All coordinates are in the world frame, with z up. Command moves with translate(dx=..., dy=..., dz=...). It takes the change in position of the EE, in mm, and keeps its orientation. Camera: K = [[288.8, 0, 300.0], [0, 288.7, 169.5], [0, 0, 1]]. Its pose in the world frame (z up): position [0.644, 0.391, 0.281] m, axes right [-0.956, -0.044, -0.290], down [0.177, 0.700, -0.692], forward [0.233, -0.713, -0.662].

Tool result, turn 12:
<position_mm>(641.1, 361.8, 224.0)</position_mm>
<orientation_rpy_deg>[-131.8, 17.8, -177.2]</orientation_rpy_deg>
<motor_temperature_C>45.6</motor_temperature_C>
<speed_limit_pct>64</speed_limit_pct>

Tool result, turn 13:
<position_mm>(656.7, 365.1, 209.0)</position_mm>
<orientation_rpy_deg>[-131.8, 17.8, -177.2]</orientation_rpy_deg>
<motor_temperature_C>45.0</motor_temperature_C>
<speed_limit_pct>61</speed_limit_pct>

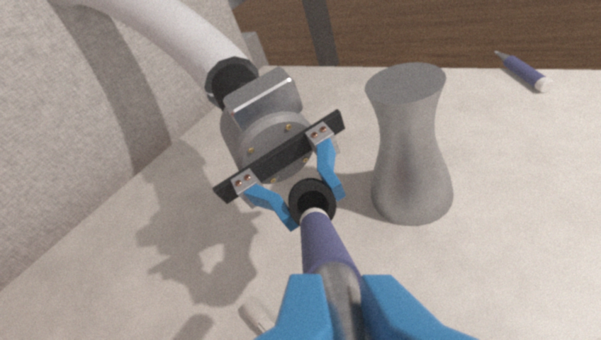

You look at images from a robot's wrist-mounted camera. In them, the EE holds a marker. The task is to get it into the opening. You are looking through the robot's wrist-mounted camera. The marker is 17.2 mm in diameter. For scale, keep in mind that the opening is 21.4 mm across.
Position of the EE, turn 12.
(641.1, 361.8, 224.0)
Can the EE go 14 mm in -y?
translate(dx=0.0, dy=-14.0, dz=0.0)
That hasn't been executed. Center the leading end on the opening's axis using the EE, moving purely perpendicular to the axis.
translate(dx=-1.2, dy=-3.8, dz=4.0)
